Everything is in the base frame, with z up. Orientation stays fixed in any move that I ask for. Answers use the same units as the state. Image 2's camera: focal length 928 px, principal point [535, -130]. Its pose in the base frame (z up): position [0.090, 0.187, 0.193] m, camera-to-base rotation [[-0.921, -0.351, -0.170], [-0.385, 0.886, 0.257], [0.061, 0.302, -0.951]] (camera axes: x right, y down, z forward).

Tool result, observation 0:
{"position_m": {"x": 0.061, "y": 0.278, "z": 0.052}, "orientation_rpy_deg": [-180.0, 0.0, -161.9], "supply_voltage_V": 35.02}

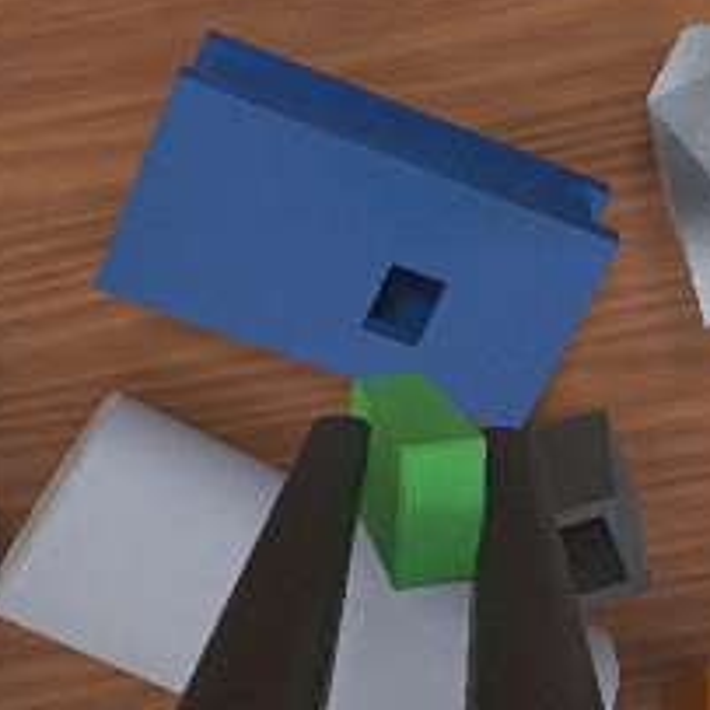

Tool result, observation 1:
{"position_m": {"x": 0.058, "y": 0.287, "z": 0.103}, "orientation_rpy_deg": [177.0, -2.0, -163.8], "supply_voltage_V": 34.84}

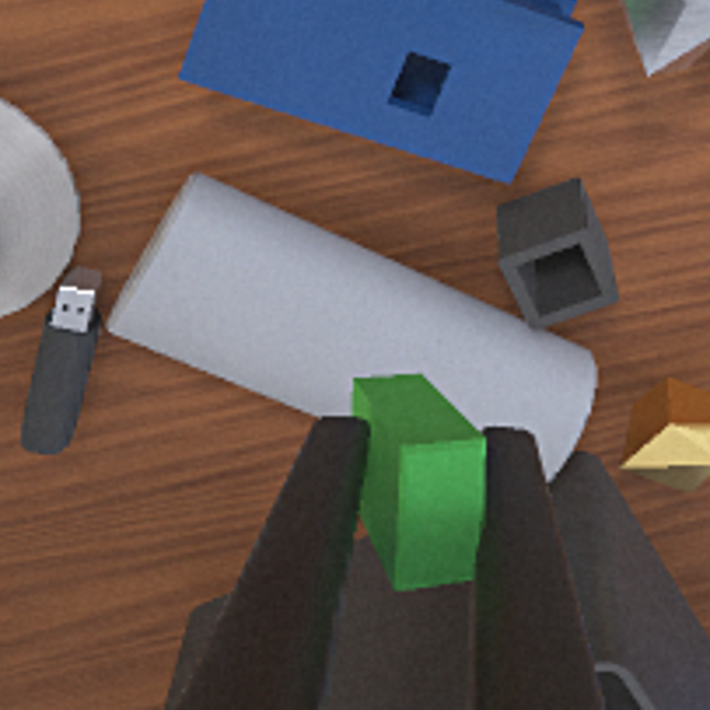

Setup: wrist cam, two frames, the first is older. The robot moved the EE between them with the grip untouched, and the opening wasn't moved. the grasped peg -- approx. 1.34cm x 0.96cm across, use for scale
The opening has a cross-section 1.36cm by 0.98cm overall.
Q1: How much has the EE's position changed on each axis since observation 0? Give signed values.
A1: {"x": -0.003, "y": 0.009, "z": 0.051}
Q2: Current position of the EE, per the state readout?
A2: {"x": 0.058, "y": 0.287, "z": 0.103}
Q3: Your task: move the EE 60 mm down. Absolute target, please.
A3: {"x": 0.058, "y": 0.287, "z": 0.043}
